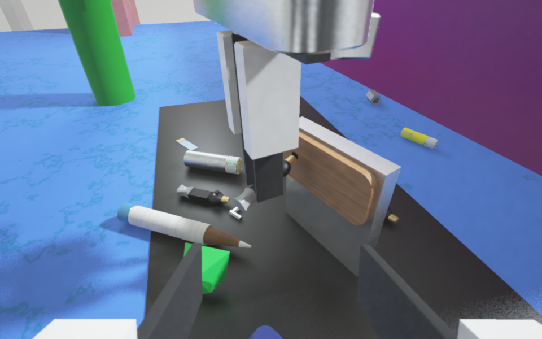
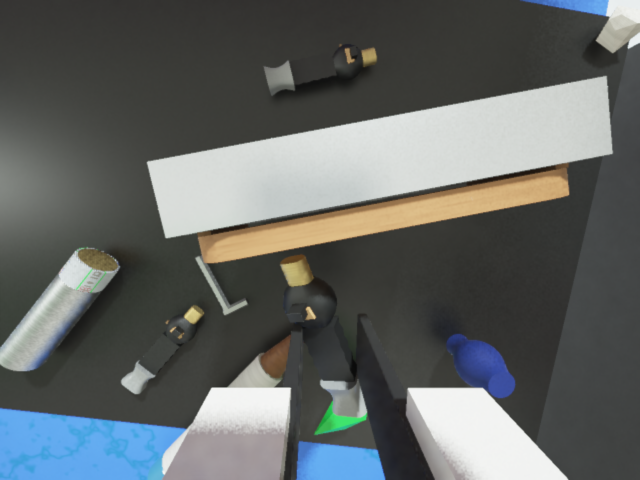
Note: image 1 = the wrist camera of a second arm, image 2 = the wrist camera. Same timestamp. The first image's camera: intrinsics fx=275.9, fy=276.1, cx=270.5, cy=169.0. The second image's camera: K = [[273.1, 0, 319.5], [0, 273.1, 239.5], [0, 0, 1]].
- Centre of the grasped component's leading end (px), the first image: x=293, y=158
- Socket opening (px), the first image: x=294, y=155
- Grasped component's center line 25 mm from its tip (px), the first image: x=271, y=176
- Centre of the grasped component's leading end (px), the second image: x=292, y=259
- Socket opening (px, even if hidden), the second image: x=276, y=243
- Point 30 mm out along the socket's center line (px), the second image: x=296, y=342
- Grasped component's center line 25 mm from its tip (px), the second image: x=320, y=328
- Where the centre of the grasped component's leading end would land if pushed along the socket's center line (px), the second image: x=288, y=242
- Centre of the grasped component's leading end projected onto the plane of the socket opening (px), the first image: x=297, y=156
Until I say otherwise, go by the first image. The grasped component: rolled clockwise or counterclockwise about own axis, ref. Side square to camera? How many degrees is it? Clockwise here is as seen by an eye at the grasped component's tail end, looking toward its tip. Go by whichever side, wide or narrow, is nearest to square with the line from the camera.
Can't tell exactly from this view: probably between 63° clockwise and 20° clockwise. A closer look or another angle would help.
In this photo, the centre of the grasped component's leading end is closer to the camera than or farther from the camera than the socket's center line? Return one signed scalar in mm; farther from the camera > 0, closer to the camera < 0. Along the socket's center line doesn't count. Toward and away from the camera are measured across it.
-3.7
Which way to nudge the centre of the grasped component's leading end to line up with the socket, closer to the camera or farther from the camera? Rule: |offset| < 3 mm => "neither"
Farther
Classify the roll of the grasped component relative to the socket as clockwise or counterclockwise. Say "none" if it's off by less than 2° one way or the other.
Counterclockwise
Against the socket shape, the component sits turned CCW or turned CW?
CCW
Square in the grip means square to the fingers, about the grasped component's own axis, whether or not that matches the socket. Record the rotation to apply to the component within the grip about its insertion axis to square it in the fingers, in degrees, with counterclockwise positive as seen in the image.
-21°
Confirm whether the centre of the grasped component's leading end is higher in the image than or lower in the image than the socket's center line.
Lower
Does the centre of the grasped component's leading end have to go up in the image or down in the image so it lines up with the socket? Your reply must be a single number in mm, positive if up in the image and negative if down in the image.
1.4
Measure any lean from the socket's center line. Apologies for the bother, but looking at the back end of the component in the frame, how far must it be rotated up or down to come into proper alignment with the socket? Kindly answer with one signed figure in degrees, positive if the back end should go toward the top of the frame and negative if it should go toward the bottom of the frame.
+16°
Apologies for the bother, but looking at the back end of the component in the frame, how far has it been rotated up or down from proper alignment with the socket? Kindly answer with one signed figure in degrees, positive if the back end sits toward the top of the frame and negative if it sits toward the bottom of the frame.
-16°
